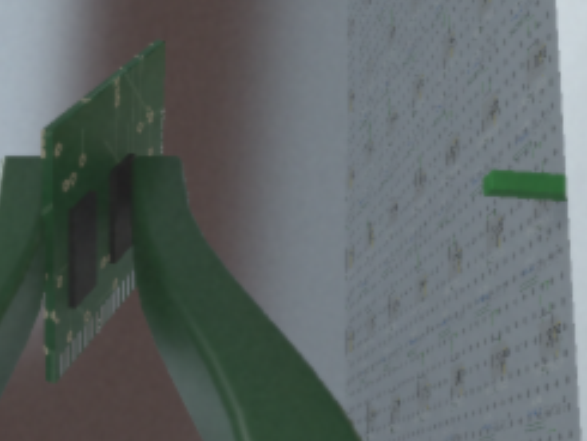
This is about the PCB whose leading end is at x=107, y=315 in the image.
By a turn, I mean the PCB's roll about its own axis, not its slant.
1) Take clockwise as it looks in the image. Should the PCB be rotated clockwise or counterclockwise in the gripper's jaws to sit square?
Counterclockwise
